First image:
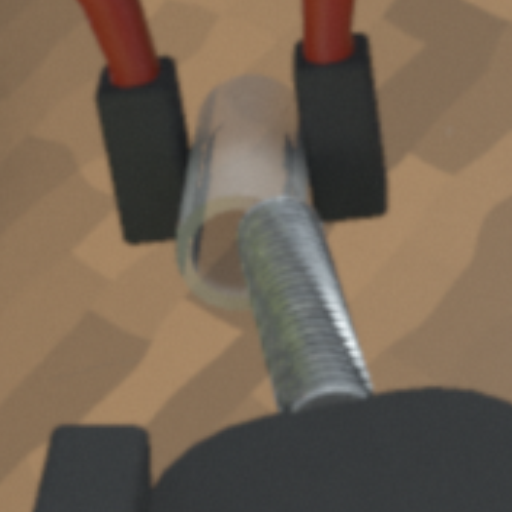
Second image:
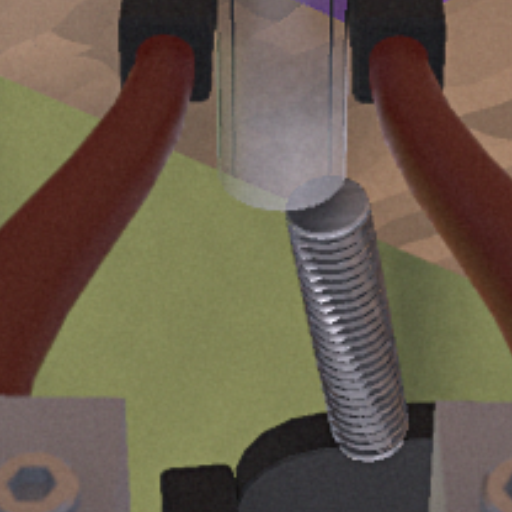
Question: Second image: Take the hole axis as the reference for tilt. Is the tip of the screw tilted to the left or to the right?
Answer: The tip is tilted to the left.

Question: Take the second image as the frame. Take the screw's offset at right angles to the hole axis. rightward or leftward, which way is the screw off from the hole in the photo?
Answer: rightward

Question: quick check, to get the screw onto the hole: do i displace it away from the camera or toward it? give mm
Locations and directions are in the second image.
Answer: away from the camera, 2.4 mm

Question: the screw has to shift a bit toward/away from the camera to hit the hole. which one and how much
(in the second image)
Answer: away, 2.4 mm

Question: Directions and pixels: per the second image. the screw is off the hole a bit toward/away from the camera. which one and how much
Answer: toward, 2.4 mm

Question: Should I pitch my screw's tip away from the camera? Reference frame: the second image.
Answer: Yes.

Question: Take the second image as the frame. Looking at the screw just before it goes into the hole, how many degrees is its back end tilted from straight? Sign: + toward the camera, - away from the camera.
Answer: -5.4°

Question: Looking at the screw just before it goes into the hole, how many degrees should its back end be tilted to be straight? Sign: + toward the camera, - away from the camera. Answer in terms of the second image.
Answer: +5.4°
